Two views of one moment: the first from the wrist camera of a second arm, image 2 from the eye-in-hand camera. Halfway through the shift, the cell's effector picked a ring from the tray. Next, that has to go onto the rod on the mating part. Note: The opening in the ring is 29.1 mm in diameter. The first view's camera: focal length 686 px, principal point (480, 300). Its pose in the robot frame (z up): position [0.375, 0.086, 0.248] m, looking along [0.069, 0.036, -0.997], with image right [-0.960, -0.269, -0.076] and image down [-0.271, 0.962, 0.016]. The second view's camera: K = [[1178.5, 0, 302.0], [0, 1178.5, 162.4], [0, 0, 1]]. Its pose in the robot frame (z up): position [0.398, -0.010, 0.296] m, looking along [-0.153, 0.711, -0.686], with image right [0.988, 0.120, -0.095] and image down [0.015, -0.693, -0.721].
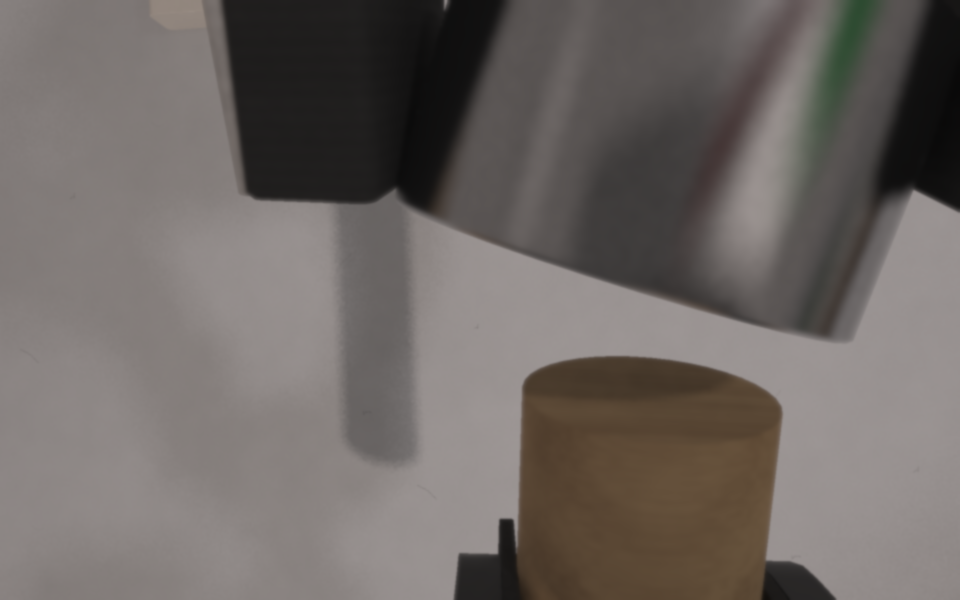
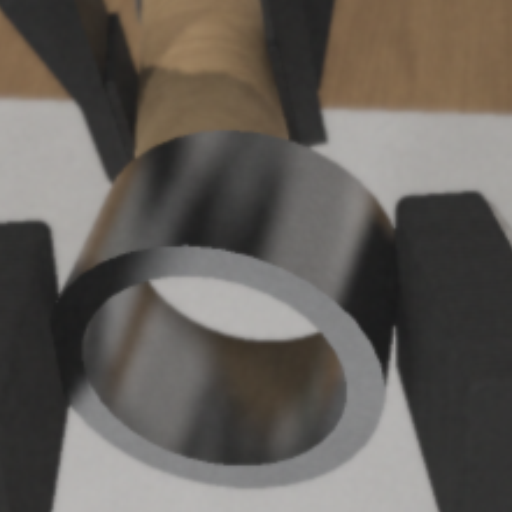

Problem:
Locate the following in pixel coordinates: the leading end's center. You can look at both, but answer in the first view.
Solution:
(611, 263)

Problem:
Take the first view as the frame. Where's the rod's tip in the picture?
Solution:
(647, 392)

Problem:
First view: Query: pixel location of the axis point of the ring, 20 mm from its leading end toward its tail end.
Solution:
(692, 18)

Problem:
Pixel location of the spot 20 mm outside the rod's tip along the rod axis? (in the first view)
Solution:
(664, 151)

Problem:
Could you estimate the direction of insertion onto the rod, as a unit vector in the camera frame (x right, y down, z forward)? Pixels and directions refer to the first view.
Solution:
[-0.02, 0.98, 0.21]

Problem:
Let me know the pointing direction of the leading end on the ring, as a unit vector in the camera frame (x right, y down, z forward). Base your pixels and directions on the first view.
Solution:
[-0.28, 0.94, 0.16]

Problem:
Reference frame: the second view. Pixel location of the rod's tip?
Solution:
(216, 205)

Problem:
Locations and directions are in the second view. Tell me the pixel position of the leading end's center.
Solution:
(249, 254)

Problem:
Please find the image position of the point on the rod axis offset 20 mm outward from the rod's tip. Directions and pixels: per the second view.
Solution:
(223, 302)

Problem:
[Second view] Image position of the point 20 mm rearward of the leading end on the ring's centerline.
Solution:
(213, 376)

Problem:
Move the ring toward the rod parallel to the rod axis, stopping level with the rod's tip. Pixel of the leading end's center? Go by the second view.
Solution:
(244, 204)

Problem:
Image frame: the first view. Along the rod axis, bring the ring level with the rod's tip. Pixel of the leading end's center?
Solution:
(604, 388)

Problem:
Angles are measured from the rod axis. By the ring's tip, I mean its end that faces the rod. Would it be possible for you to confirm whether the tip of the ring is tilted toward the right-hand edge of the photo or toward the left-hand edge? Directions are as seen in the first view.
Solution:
It is tilted toward the left-hand edge.

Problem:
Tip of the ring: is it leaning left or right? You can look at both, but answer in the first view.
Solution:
Left.

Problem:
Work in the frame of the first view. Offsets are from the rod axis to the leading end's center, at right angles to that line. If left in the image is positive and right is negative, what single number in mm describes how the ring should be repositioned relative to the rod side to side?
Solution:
-3.6 mm

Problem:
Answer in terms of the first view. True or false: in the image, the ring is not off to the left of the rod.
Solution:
False

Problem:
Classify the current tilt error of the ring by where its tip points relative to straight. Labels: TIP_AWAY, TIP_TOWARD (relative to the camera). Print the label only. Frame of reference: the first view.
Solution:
TIP_TOWARD

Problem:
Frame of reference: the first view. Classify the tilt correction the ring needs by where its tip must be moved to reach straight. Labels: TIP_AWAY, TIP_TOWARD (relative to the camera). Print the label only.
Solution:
TIP_AWAY

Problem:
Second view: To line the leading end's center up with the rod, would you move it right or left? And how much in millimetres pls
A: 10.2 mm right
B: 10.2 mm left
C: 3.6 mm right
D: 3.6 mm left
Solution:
D

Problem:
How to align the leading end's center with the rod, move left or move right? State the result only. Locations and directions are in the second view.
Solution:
left
